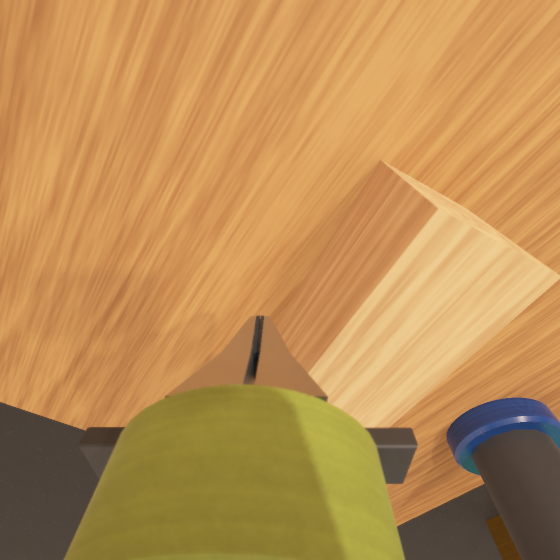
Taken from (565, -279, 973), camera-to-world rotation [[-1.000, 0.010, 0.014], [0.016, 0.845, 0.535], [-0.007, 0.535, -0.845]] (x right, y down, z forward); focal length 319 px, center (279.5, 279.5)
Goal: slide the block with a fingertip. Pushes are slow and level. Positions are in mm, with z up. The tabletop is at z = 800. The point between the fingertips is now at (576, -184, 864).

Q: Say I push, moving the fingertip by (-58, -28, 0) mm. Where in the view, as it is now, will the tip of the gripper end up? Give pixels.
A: (401, 274)

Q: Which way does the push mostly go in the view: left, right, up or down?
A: right

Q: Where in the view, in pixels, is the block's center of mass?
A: (364, 318)

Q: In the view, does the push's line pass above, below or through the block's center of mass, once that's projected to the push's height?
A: Above it

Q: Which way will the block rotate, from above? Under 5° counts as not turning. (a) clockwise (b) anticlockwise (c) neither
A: a

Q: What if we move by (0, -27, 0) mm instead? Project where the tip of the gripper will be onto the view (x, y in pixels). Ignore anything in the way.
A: (257, 277)

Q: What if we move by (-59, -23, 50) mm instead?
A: (459, 384)

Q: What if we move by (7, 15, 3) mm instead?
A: (246, 357)

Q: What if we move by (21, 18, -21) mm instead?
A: (225, 328)
